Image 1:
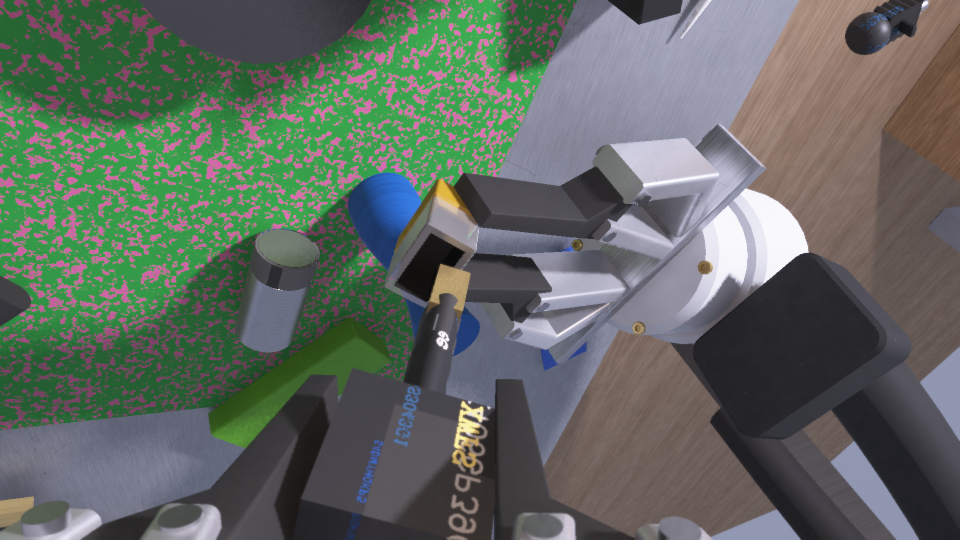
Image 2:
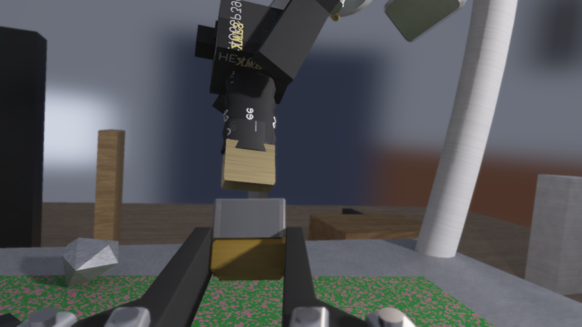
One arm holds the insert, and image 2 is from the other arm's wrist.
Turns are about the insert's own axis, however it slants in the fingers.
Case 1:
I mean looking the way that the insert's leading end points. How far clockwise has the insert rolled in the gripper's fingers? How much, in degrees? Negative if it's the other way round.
16
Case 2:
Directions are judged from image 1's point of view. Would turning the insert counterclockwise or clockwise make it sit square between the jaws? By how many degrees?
16 degrees counterclockwise
